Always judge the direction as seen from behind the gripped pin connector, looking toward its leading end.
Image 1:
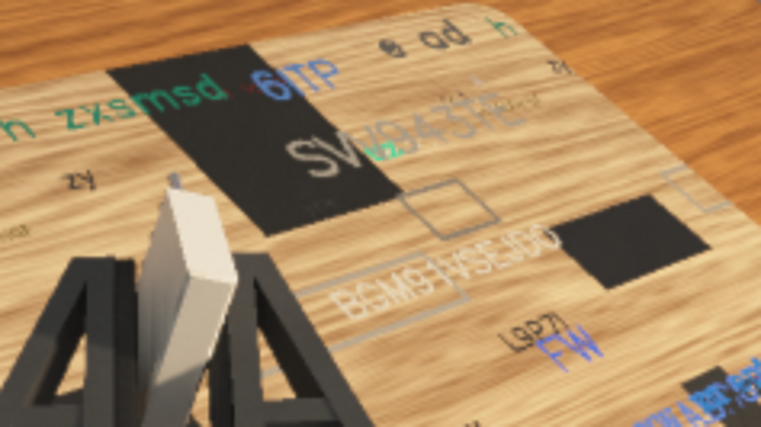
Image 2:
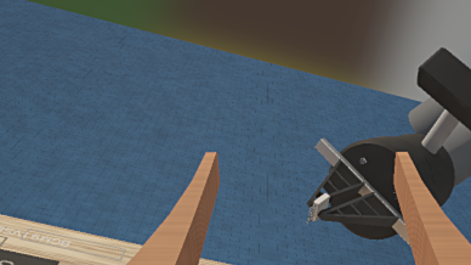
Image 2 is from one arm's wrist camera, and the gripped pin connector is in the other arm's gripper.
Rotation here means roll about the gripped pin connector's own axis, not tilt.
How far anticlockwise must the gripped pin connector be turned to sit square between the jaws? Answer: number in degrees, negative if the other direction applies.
+17.7
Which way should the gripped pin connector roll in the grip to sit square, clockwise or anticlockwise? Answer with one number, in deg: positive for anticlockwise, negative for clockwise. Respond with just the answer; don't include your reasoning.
+17.7
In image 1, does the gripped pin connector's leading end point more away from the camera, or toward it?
Away
